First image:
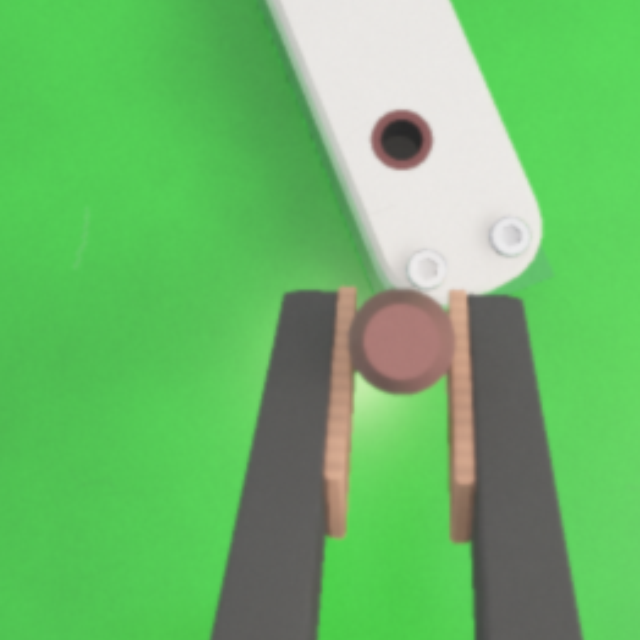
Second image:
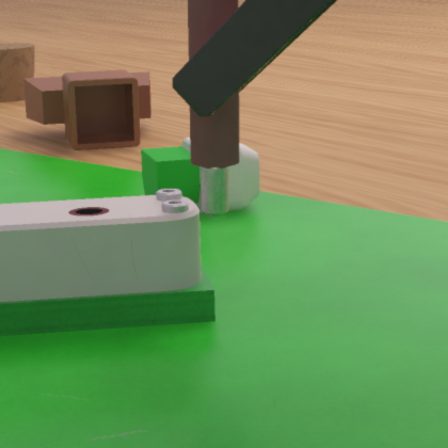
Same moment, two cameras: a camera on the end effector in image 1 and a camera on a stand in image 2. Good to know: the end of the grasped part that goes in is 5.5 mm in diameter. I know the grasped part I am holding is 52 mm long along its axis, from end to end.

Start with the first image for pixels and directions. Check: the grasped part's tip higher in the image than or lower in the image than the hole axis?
lower
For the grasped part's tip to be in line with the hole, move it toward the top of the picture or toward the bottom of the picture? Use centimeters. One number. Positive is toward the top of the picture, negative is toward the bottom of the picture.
2.77
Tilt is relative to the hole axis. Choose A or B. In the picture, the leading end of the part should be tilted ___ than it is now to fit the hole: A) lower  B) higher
A
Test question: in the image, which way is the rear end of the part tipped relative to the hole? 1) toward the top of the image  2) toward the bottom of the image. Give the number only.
2
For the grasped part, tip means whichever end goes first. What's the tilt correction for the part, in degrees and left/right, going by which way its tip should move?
2.7° left
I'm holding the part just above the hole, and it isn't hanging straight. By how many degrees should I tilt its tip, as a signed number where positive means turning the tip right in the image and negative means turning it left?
-2.7°
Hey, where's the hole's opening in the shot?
(401, 139)
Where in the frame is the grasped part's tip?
(401, 341)
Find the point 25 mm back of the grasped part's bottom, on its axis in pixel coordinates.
(401, 341)
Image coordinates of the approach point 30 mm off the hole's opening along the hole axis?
(414, 83)
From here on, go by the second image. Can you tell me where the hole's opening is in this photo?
(89, 211)
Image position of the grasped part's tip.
(215, 213)
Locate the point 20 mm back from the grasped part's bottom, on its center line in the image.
(214, 118)
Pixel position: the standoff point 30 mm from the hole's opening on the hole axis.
(80, 68)
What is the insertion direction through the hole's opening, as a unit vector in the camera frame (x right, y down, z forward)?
[0.03, 0.96, 0.29]
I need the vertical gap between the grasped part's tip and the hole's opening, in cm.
0.03 cm
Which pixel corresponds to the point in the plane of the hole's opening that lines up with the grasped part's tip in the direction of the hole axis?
(215, 215)
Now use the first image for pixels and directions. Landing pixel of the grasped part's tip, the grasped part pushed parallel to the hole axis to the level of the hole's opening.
(401, 341)
